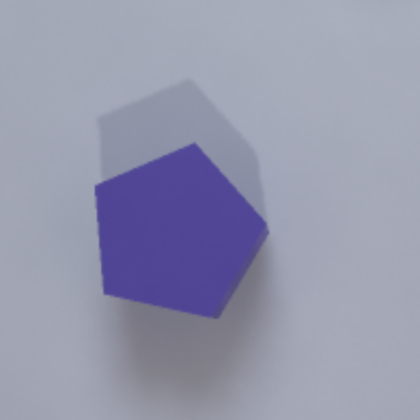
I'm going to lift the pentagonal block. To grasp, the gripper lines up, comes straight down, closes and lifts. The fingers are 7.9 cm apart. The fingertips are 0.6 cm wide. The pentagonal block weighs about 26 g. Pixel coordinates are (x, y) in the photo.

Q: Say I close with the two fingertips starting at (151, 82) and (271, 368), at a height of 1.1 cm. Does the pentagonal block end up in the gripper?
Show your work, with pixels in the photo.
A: Way in: clear.
The fingers overlap it by 1.4 cm from their tips.
Width at the pads: 3.4 cm
Once gripped, the pads press on it about 20° from head-on.
Weight: about 26 g
Center of mass: (180, 237), 0.8 cm horizontally from the middle of where it's gripped
The pads can hold that.
Answer: Yes.
